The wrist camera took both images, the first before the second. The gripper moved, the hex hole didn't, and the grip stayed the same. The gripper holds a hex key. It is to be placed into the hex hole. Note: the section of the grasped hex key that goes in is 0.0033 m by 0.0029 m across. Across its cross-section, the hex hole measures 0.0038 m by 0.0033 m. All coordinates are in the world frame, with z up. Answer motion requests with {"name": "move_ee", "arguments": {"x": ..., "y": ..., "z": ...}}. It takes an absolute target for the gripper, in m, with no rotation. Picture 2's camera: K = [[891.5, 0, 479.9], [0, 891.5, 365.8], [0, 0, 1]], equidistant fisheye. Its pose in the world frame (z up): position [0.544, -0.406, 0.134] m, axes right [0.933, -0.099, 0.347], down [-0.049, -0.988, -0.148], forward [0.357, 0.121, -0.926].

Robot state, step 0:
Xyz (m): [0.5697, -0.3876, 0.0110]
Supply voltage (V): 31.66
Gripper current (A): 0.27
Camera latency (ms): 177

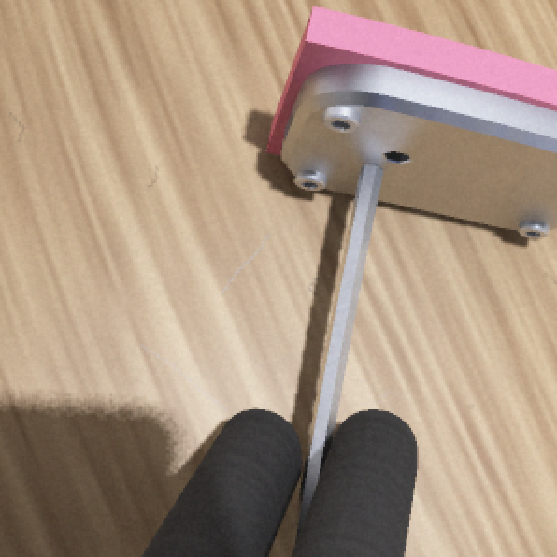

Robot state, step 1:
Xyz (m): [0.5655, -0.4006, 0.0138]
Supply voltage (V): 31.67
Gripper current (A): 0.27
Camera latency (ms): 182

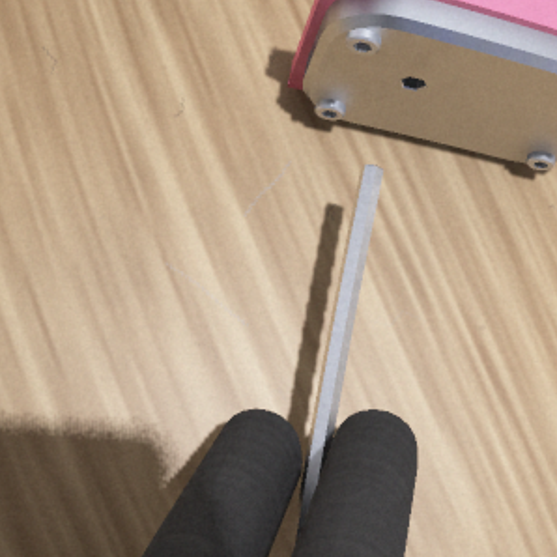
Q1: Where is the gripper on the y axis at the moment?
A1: -0.4006 m
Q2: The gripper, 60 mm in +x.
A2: {"name": "move_ee", "arguments": {"x": 0.6255, "y": -0.4006, "z": 0.0138}}
